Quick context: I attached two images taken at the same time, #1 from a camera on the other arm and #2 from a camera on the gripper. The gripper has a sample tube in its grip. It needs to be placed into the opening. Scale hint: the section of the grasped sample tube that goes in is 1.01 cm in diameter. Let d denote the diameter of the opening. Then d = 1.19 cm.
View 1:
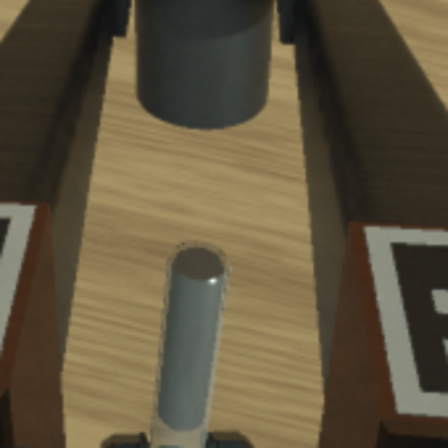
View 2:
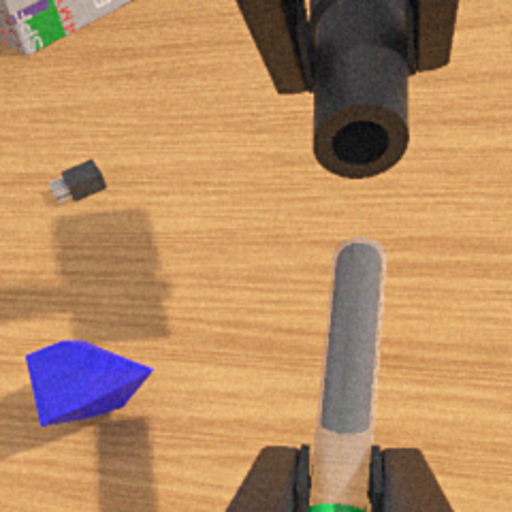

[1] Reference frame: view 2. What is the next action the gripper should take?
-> Swing the sample tube's rear end 3.8° right, pivoting on its tip. Move the sample tube 4.0 mm away from the camera. Then push it straight in.
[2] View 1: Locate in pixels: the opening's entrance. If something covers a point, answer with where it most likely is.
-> (201, 90)
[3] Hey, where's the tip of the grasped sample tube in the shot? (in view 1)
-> (199, 259)
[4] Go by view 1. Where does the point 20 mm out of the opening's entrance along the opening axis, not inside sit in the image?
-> (198, 195)
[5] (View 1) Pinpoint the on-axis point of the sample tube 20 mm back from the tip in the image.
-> (188, 347)
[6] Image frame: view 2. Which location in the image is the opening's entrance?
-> (360, 143)
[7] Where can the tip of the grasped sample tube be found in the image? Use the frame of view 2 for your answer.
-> (359, 252)
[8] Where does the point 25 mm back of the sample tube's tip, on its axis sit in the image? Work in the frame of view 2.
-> (349, 369)
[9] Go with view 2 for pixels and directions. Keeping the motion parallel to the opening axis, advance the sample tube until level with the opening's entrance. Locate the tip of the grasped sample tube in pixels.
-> (360, 128)
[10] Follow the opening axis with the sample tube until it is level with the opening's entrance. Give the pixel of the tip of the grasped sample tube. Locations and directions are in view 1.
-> (204, 106)
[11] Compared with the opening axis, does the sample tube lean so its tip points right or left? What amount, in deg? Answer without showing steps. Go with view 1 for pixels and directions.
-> Right, 3.8°
